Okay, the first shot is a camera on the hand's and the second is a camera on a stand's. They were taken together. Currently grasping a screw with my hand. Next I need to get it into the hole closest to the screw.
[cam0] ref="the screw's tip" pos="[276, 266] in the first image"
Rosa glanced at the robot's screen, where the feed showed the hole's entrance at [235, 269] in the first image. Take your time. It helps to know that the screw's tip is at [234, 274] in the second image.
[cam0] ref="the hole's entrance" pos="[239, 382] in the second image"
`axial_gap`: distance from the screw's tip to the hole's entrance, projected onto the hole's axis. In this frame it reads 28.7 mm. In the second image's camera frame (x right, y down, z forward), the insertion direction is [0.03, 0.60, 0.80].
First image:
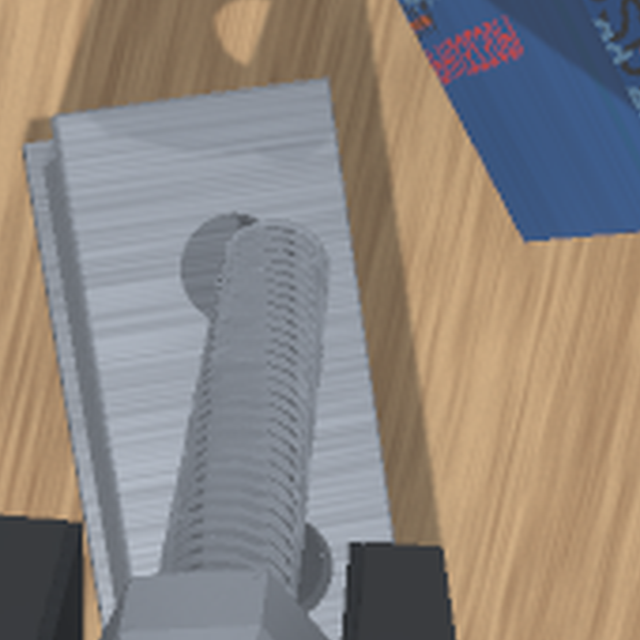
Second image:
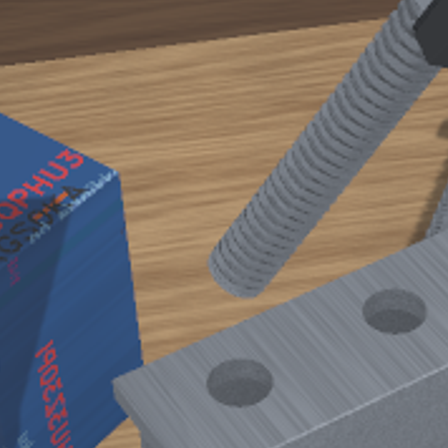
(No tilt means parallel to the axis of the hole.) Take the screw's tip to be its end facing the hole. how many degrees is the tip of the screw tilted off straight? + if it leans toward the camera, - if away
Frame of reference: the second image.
-4.2°
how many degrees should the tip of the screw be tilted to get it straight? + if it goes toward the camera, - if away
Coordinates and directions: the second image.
+4.2°
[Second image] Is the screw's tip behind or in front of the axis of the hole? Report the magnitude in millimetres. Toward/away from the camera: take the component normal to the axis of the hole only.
0.4 mm in front
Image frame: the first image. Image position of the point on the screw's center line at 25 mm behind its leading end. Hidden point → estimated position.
[257, 386]
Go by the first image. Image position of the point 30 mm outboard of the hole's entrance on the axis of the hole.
[282, 265]
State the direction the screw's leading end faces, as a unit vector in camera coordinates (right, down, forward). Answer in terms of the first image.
[0.06, -0.59, 0.81]
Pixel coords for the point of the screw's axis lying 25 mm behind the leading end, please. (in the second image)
[305, 184]
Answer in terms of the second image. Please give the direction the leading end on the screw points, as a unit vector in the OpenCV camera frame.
[-0.50, 0.50, 0.71]
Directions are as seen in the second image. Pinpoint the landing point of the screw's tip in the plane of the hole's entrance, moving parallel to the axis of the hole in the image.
[241, 383]
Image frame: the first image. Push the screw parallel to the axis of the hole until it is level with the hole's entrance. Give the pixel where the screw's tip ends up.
[231, 270]
